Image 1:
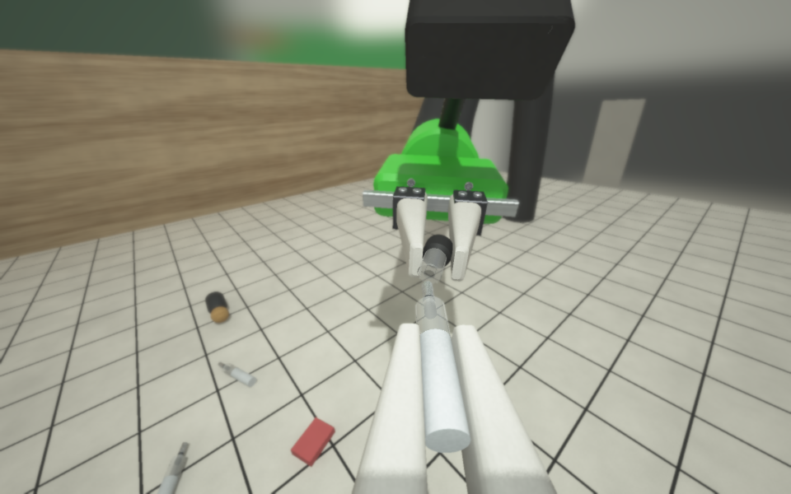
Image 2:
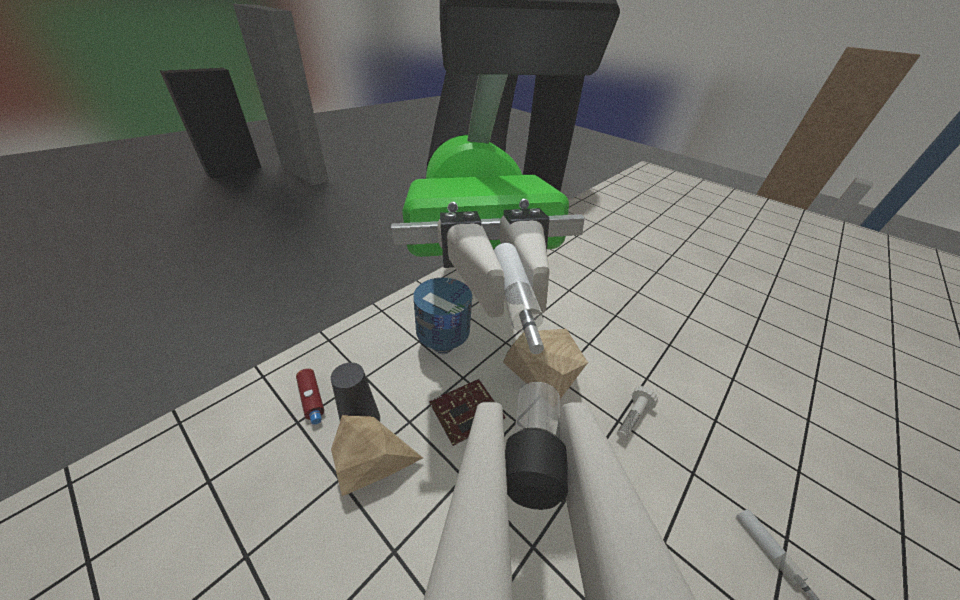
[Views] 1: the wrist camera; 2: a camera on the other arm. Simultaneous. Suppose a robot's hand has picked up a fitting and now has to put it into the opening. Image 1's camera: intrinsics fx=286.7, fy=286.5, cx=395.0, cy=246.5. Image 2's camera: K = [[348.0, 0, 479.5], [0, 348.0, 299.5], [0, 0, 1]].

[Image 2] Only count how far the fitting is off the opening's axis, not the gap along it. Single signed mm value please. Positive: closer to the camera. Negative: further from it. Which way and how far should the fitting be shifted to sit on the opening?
-4
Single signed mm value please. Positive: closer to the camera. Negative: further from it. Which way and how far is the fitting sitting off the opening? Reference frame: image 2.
4
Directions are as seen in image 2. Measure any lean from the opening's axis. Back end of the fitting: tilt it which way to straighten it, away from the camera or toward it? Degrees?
Away from the camera, 2°
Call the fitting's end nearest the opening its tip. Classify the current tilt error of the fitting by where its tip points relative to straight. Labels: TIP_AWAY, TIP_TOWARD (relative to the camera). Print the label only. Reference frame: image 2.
TIP_AWAY
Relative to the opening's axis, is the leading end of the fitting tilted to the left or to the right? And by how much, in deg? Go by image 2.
17° right
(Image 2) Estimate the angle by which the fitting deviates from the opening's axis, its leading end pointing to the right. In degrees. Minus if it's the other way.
17
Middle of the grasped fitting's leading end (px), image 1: (427, 285)
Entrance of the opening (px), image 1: (429, 274)
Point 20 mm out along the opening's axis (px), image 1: (416, 308)
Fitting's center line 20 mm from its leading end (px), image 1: (432, 328)
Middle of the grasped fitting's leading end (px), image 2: (537, 349)
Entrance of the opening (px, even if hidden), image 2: (539, 393)
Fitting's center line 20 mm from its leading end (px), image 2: (521, 302)
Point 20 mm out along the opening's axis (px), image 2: (542, 337)
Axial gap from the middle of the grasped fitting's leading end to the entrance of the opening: 11 mm
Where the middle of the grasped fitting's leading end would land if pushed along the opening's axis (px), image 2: (534, 383)
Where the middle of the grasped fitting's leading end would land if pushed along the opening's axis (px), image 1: (433, 267)
